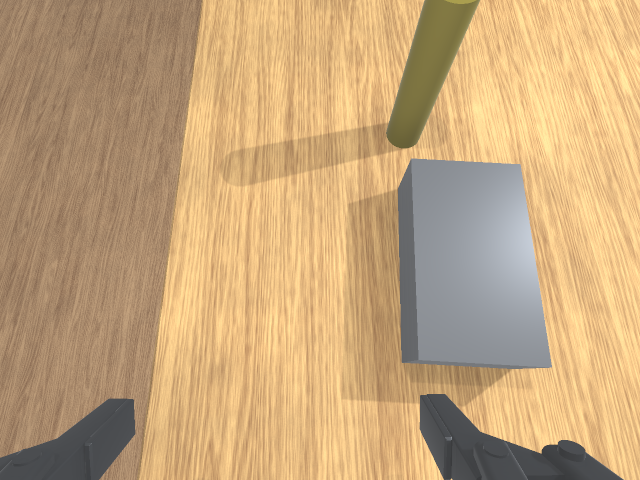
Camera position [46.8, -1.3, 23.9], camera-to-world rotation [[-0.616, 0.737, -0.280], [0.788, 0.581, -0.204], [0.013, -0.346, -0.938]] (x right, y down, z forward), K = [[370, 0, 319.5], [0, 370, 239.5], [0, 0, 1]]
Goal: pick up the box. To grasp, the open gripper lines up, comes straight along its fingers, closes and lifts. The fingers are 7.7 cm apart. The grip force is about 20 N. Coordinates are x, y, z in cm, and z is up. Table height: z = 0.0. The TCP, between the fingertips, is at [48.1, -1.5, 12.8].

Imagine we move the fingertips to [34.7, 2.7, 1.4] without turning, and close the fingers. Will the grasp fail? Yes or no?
Yes

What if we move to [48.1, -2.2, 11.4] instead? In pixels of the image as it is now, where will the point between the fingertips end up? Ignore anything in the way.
[266, 395]

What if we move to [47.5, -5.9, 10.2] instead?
[205, 310]
